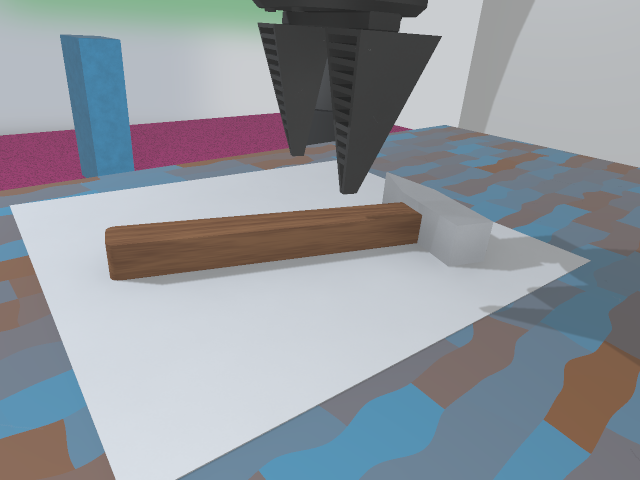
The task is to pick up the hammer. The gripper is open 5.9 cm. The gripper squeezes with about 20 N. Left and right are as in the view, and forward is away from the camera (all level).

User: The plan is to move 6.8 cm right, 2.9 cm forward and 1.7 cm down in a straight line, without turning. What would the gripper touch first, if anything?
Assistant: Nothing
